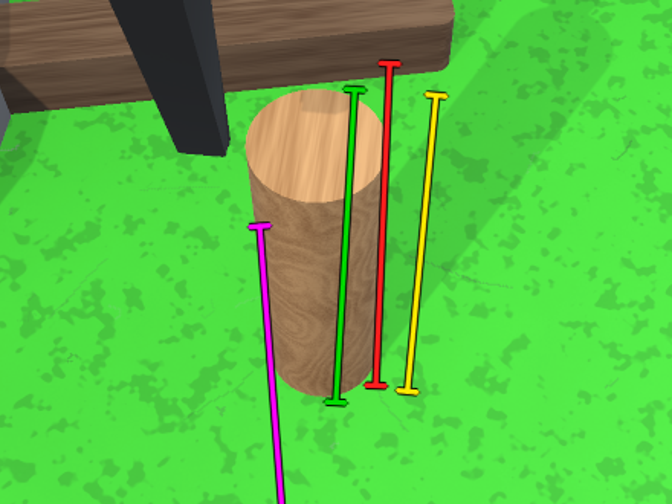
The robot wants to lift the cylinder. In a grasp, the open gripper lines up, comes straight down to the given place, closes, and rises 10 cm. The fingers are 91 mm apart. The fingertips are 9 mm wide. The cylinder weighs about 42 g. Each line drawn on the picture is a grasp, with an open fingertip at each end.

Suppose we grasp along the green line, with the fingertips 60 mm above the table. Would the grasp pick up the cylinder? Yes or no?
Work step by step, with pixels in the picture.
Open fingertips: [335, 402] and [354, 89]
Way in: clear.
The fingers overlap it by 35 mm from their tips.
Width at the pads: 29 mm
Once gripped, the pads press on it about 10° from head-on.
Weight: about 42 g
Center of mass: [320, 261], 6 mm horizontally from the middle of where it's gripped
The pads can hold that.
Answer: Yes
